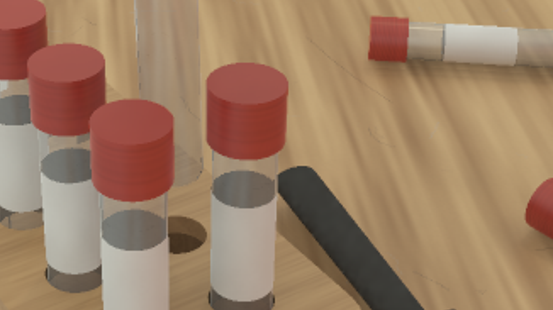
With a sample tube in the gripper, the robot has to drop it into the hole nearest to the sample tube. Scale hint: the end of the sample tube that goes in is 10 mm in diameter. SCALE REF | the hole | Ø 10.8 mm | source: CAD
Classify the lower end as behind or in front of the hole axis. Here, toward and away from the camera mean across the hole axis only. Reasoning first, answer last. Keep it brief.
Lower end at (173, 172), hole at (176, 234)
Gap along the axis ≈ 16.1 mm
Pushed straight in, it lands at (173, 249)
Its miss has a component of 14.9 px toward the viewer
Scale that way ≈ 3.57 px/mm
Offset = 14.9 / 3.57 = 4.2 mm
Answer: in front
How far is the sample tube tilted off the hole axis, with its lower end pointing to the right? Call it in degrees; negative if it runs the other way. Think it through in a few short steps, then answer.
Lower end at (173, 172)
30 mm back along its center line: (166, 9)
If it were straight, that would be at (172, 13)
The difference has a component of 6.0 px to the left
At about 6.43 px/mm, that's 6.0 / 6.43 = 0.9 mm
Its top leans asin(0.9 / 30) = 2° that way, so its lower end points to the right
Answer: 2
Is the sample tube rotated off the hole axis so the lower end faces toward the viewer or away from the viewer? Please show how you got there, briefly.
Lower end at (173, 172)
30 mm back along its center line: (166, 9)
If it were straight, that would be at (172, 13)
The difference has a component of 4.7 px away from the viewer
At about 2.97 px/mm, that's 4.7 / 2.97 = 1.6 mm
Its top leans asin(1.6 / 30) = 3° that way, so its lower end points toward the viewer
Answer: toward
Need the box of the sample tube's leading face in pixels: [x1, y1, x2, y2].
[146, 158, 200, 187]
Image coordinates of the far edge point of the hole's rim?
(175, 215)
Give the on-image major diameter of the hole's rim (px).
61
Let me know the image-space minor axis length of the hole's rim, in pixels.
38
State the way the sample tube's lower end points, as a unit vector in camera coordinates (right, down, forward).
[0.07, 0.90, 0.43]
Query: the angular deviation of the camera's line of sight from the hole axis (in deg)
52
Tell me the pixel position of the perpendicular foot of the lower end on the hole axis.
(175, 158)
